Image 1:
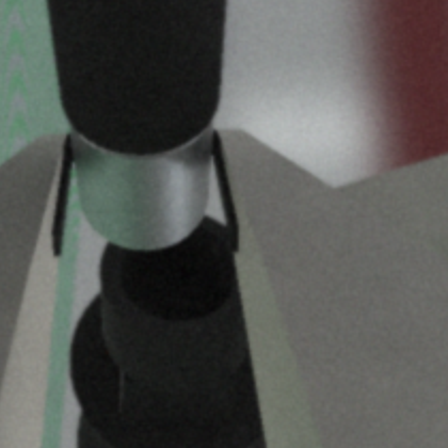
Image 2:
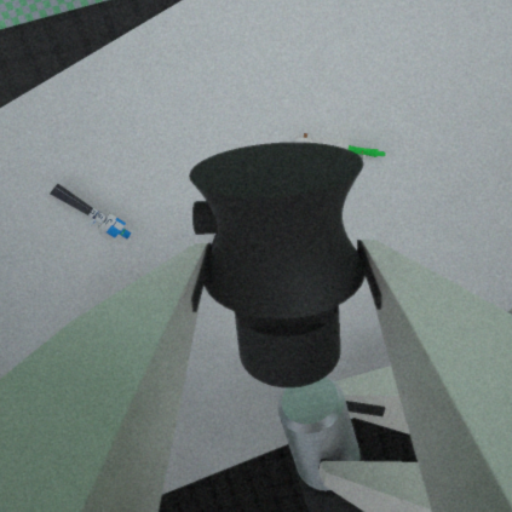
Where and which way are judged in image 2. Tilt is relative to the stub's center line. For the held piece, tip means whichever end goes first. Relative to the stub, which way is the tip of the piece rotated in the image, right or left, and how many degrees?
Left, 11 degrees
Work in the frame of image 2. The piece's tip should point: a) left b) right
b
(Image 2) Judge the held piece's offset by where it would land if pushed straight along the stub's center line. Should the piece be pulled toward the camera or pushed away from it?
pushed
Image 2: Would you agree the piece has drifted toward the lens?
Yes
